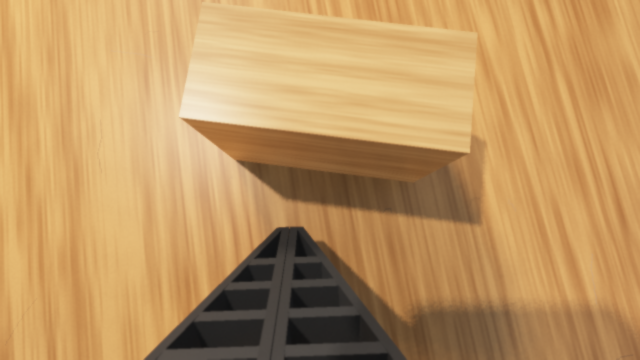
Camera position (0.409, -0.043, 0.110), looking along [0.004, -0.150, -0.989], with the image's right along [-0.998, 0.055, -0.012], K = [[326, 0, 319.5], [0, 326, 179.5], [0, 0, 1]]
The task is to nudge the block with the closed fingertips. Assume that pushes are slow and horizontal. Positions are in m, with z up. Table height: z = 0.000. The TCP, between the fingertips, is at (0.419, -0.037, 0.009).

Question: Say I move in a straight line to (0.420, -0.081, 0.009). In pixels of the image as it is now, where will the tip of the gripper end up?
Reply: (282, 111)

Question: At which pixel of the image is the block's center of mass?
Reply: (328, 110)

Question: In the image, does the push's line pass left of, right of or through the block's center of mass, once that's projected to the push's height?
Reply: Left of it

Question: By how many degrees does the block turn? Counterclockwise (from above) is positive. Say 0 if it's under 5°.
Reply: -37
